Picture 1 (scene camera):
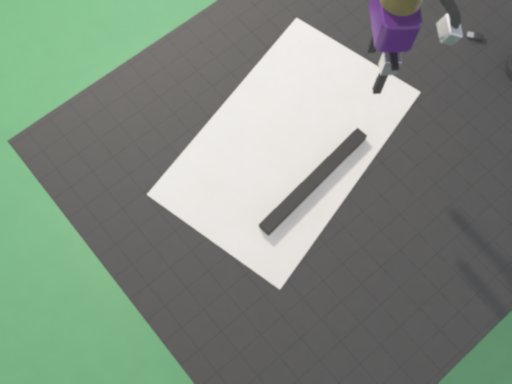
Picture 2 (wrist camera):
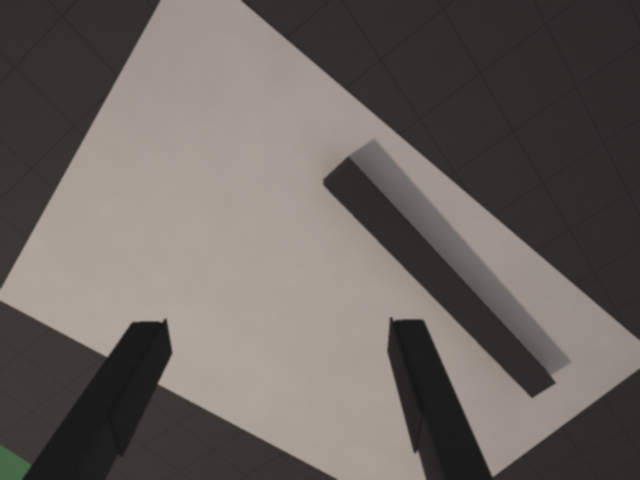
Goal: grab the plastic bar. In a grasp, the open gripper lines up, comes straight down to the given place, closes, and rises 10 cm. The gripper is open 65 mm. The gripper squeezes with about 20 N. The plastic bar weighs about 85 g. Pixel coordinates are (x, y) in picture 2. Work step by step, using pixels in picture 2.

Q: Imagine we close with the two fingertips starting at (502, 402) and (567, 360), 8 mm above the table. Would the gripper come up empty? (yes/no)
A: Way in: clear.
The fingers overlap it by 7 mm from their tips.
Width at the pads: 23 mm
Once gripped, the pads press on it head-on.
Weight: about 85 g
Center of mass: (450, 290), 123 mm horizontally from the middle of where it's gripped
The pads can hold that.
Answer: no
